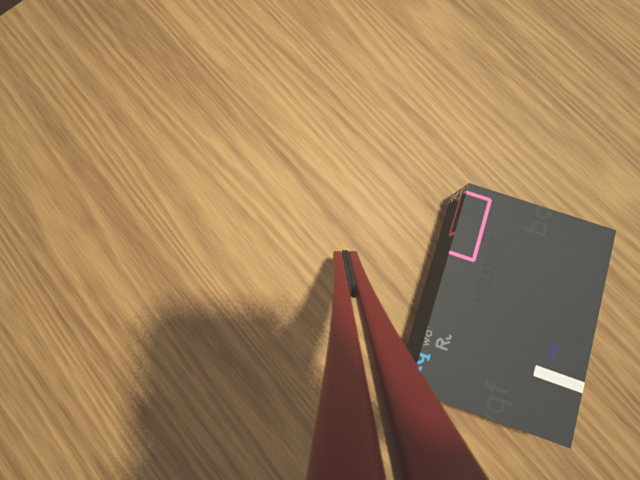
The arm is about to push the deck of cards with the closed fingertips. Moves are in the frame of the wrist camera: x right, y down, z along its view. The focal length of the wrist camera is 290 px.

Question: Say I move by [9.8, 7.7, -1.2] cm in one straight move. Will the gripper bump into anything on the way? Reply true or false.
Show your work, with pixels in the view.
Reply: Path of the gripper's tip: [344, 255] to [579, 441]
Height above the table: 1.1 cm to 1.1 cm
After 3.7 cm, a finger hits the deck of cards at [429, 323].
Answer: true

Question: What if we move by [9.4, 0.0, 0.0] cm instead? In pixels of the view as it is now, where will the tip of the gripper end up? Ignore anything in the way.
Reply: [548, 255]

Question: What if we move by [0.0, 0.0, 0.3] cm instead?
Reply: [344, 255]

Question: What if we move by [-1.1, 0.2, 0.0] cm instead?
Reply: [321, 259]
